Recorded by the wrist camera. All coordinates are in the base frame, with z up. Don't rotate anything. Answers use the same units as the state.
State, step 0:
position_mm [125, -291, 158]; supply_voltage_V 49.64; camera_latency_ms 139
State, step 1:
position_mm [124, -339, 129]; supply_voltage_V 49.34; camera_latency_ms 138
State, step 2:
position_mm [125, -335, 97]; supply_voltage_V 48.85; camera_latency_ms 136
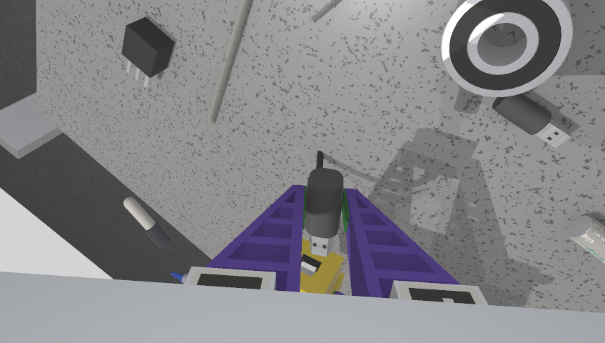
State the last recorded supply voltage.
48.85 V
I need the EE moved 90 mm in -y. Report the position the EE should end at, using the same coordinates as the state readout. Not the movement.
[125, -425, 97]
